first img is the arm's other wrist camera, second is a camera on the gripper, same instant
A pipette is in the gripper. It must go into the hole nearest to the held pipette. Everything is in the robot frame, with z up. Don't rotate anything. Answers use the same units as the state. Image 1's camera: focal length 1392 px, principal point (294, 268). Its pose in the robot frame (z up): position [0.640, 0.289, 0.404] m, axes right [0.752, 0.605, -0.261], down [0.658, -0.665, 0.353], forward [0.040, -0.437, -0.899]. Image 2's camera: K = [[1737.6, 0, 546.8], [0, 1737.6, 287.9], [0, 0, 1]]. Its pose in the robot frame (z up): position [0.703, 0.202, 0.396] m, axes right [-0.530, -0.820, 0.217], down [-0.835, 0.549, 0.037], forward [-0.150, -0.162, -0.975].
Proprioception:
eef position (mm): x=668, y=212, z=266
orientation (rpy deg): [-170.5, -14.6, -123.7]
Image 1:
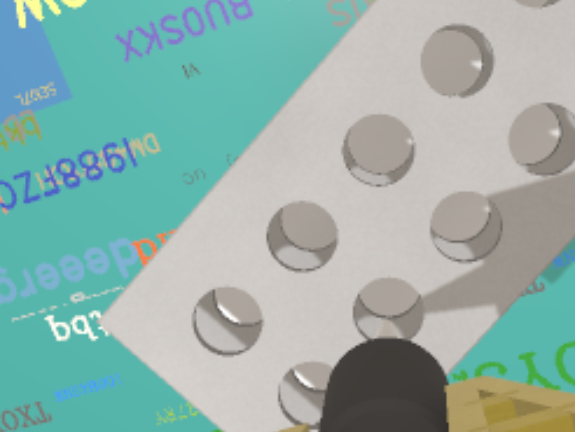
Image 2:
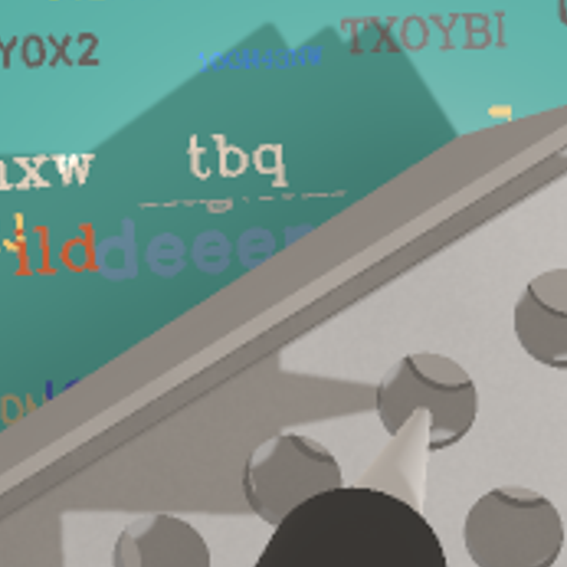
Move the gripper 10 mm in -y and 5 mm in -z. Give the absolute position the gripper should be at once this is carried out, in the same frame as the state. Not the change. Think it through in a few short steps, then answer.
Now at x=668, y=212, z=266
Move by x=0, y=-10, z=-5
x: 668 + 0 = 668
y: 212 - 10 = 202
z: 266 - 5 = 261
So: x=668, y=202, z=261
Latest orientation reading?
[-170.5, -14.6, -123.7]
